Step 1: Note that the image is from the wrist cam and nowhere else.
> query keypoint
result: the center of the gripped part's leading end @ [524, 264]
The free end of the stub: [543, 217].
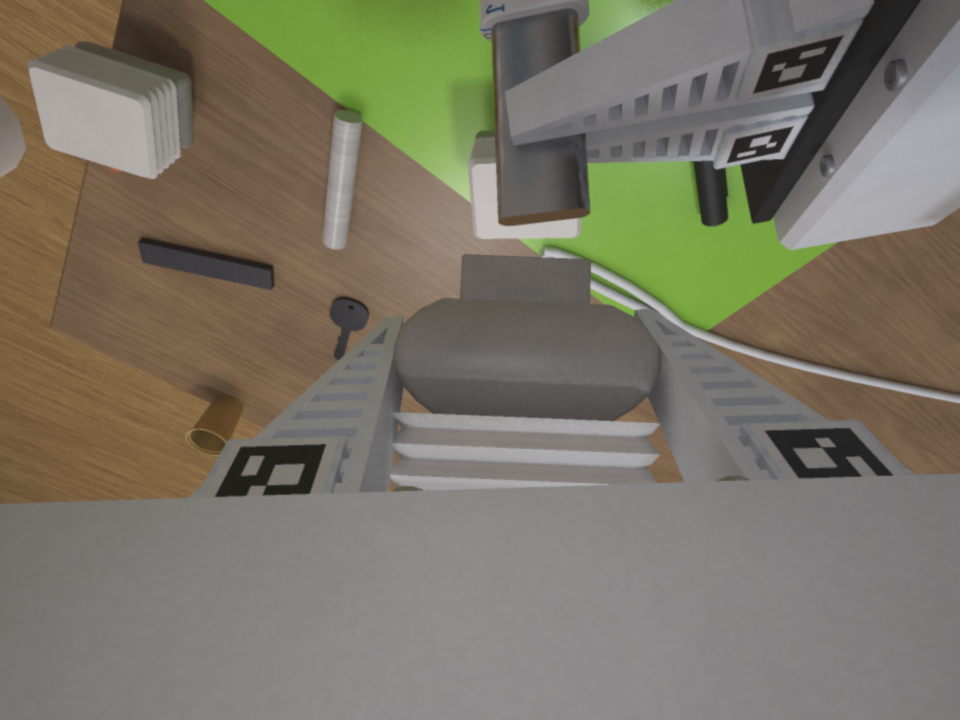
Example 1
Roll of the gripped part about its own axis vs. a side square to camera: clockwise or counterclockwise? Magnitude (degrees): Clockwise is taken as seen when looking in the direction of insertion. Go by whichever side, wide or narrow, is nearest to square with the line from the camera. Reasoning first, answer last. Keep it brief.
Across its leading end, its midline runs from [462, 262] to [586, 267]
Square to the camera, that would run from [462, 263] to [587, 265]
So it's rolled about 4° clockwise
Answer: Clockwise, 4°
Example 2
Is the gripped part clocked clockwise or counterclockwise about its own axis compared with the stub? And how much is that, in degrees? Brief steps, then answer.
Across its leading end, its midline runs from [462, 262] to [586, 267]
Matched to the stub, that would run from [464, 266] to [587, 262]
So it's rolled about 14° clockwise
Answer: Clockwise, 14°
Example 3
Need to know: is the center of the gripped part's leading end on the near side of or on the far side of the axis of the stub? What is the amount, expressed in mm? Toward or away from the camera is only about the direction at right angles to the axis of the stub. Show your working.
Leading end at [524, 264], stub at [543, 217]
Gap along the axis ≈ 10.7 mm
Pushed straight on, it lands at [522, 217]
Its miss has a component of 1.2 px to the near side
Scale that way ≈ 1.72 px/mm
Offset = 1.2 / 1.72 = 0.7 mm
Answer: Near side, 0.7 mm
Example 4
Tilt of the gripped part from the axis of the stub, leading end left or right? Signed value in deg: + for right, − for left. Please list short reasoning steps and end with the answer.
Leading end at [524, 264]
30 mm back along its center line: [519, 401]
If it were straight, that would be at [530, 401]
The difference has a component of 10.5 px left
At about 4.73 px/mm, that's 10.5 / 4.73 = 2.2 mm
Its tail end leans asin(2.2 / 30) = 4° that way, so its leading end points right
Answer: 4
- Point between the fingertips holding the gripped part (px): [518, 335]
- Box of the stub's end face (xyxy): [497, 208, 590, 226]
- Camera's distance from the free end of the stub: 13.2 cm
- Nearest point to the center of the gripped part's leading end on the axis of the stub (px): [545, 264]
